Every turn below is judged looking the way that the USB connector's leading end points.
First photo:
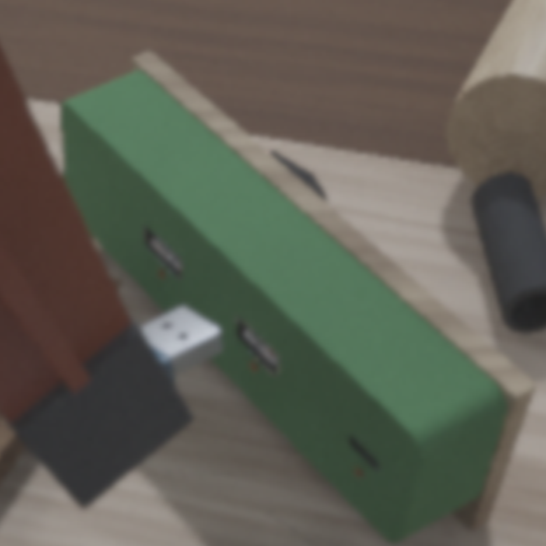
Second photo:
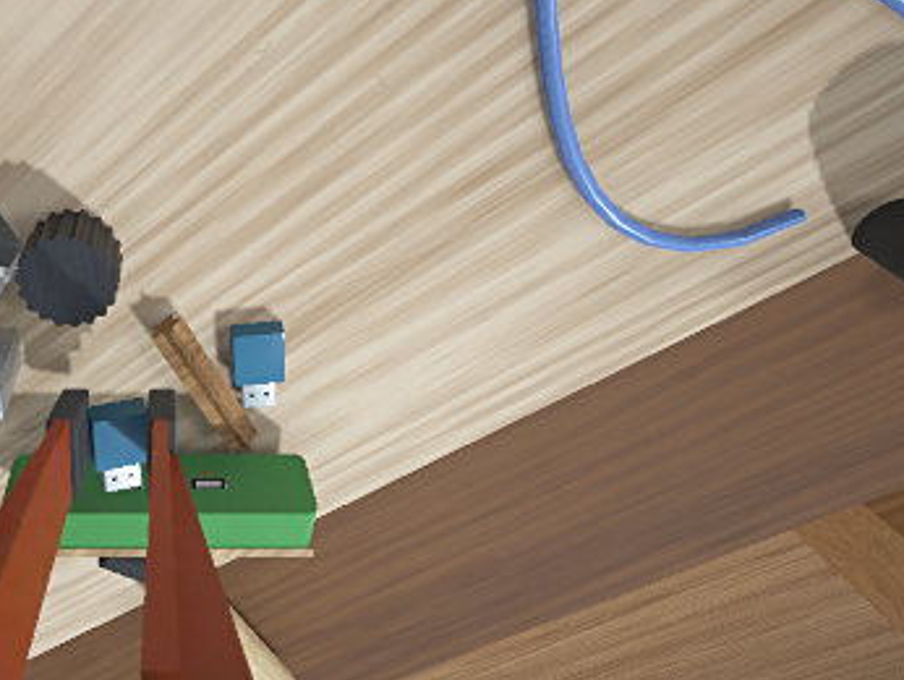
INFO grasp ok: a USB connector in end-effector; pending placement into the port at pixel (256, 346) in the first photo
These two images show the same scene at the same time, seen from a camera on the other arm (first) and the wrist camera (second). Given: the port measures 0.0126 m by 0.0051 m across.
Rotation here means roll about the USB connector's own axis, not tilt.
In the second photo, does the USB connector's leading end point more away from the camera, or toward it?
away

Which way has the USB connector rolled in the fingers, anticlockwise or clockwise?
anticlockwise

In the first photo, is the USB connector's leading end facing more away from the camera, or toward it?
away
